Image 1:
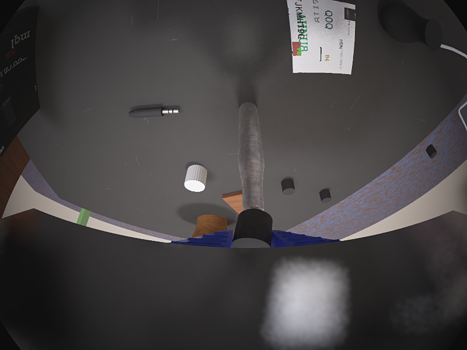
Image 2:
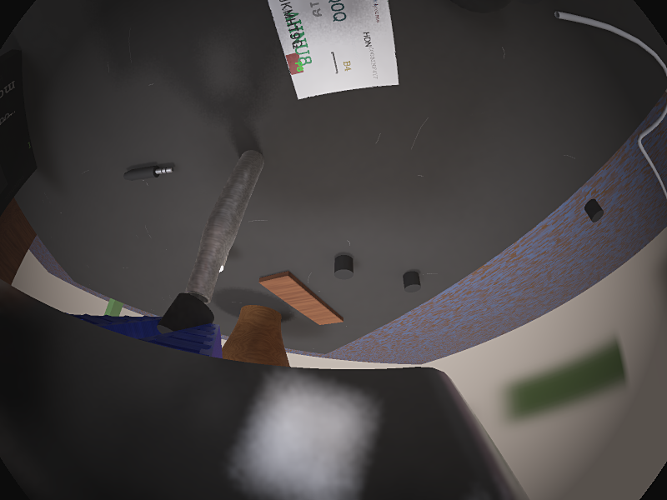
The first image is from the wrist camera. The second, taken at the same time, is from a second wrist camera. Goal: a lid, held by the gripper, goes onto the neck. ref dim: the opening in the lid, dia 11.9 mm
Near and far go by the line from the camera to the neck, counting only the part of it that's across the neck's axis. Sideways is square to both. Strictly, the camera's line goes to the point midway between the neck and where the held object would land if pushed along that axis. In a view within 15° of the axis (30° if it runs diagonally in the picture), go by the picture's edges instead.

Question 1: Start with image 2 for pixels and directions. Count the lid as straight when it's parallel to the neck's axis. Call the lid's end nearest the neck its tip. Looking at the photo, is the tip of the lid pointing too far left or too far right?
It's pointing too far right.
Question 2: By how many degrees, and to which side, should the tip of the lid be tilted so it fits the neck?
15.6° to the left
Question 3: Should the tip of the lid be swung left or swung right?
It should be swung left.
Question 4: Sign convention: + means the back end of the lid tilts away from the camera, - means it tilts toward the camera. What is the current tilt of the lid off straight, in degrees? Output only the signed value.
-5.9
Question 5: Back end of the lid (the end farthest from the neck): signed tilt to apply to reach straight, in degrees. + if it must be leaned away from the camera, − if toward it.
5.9°
